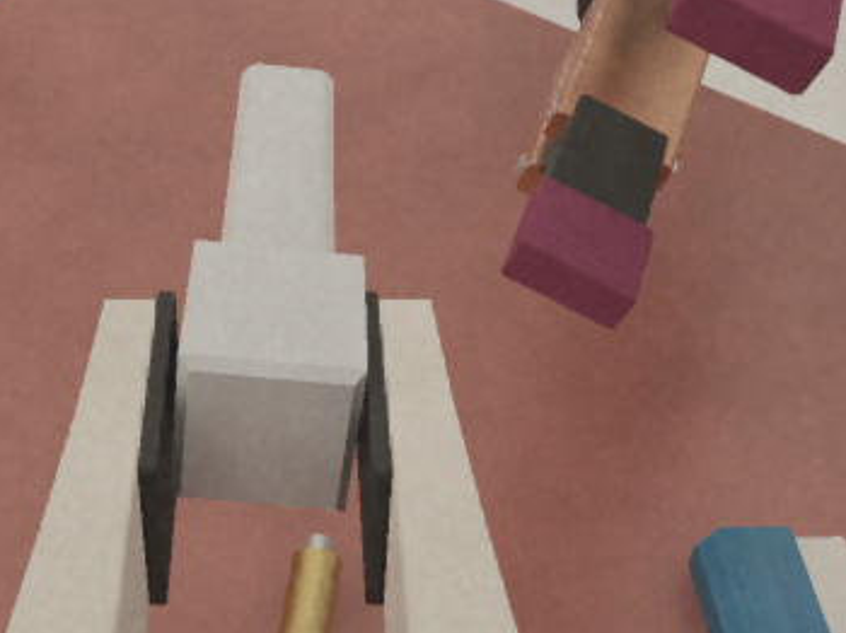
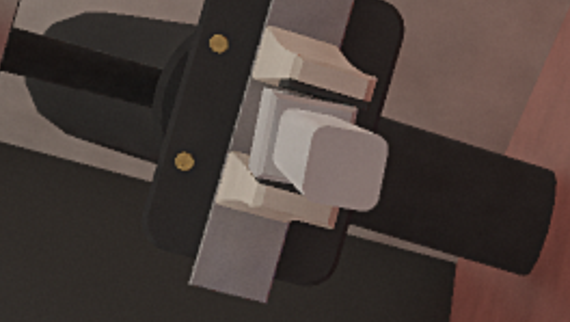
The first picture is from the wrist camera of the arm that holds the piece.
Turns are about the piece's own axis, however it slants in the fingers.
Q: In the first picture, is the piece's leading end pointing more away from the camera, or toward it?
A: Away
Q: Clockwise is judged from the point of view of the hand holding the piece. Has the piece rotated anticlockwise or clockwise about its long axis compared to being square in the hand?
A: Clockwise
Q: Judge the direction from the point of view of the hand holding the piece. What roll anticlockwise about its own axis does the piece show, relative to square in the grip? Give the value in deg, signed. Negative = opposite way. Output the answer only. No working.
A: -5
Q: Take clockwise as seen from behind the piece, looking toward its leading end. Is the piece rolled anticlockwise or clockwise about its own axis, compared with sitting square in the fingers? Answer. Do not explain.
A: Clockwise
